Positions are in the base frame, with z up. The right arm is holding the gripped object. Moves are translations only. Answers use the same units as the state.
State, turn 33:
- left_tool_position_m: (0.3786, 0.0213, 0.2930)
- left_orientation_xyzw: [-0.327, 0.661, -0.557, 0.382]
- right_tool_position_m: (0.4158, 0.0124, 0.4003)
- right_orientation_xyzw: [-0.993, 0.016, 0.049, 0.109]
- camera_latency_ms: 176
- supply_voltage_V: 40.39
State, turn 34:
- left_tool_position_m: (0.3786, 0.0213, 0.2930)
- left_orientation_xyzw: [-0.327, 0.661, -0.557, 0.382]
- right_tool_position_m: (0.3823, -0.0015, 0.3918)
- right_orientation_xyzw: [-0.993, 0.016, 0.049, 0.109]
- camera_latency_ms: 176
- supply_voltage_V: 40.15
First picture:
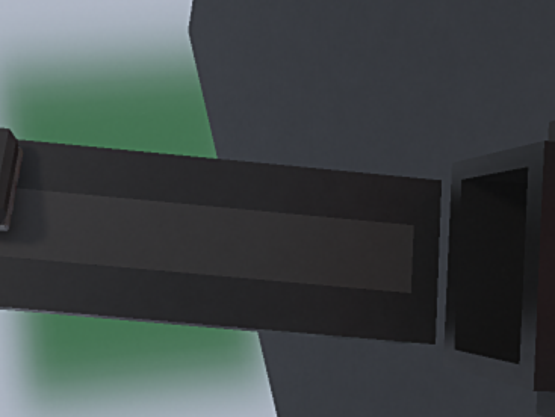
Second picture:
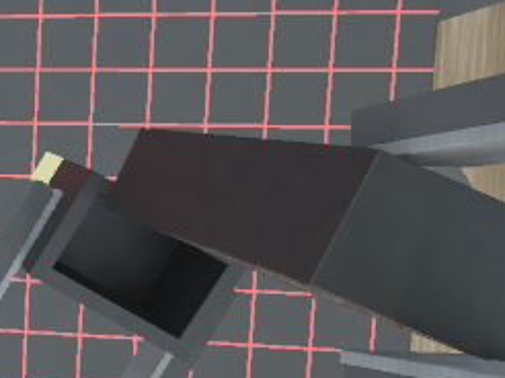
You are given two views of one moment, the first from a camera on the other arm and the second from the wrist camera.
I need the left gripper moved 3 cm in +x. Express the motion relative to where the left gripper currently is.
(0.0300, 0.0000, 0.0000)
